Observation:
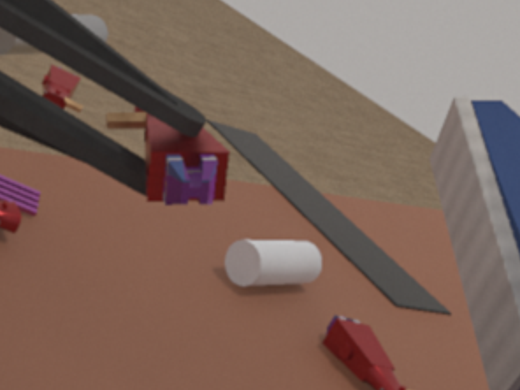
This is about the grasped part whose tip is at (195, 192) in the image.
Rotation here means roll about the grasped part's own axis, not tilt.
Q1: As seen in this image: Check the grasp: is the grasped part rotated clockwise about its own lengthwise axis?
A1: no
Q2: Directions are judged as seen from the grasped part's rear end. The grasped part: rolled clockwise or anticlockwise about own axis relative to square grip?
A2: clockwise
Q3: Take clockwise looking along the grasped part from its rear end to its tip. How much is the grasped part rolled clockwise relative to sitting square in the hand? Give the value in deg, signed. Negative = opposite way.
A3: +26
